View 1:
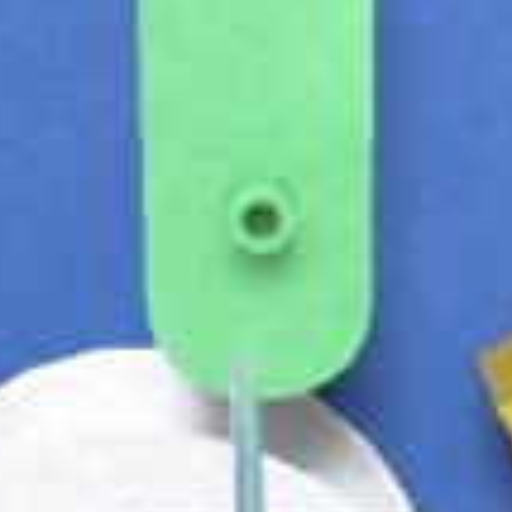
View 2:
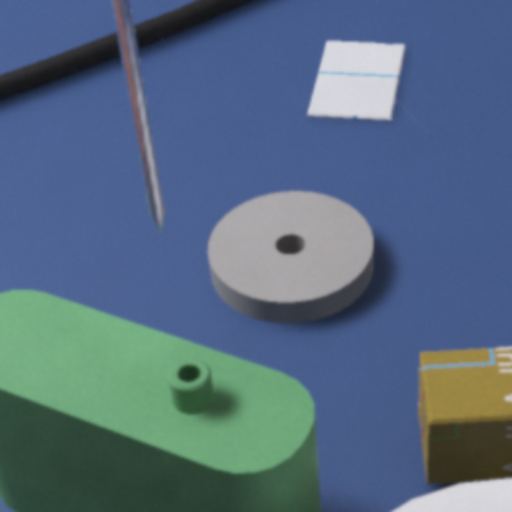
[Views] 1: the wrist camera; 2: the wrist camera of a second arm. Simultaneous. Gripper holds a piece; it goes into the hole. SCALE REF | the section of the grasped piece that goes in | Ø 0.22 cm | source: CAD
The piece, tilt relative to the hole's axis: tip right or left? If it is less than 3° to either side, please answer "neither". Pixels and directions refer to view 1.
neither

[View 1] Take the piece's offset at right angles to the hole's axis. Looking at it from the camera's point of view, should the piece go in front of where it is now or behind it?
front

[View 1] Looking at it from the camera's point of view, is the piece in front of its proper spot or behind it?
behind

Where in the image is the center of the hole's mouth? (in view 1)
x=261, y=222

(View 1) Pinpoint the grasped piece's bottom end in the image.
x=244, y=349

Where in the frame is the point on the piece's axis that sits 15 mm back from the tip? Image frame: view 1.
x=246, y=422

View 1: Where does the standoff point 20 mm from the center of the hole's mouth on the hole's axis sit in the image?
x=267, y=290

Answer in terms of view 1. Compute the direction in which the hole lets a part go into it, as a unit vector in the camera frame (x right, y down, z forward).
[0.00, -0.27, 0.96]

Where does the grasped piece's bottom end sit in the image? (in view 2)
x=160, y=230

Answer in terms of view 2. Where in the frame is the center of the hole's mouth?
x=189, y=372

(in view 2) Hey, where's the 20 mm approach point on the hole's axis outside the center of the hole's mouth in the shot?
x=173, y=280

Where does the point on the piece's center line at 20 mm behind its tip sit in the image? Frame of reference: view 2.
x=139, y=112

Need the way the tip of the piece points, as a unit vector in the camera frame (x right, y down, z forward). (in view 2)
[0.05, 0.65, 0.76]

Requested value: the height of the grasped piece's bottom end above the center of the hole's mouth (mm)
31.8

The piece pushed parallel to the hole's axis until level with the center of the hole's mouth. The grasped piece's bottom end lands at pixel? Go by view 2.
x=187, y=384

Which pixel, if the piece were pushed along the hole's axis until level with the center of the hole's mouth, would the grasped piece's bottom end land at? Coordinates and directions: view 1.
x=237, y=231

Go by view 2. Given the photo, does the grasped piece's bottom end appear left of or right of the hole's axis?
left

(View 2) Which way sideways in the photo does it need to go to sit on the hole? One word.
right

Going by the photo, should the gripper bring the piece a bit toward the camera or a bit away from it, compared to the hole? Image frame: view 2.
A bit away from the camera, 2.4 mm.

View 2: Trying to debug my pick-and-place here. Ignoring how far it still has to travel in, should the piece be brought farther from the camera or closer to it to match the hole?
Farther
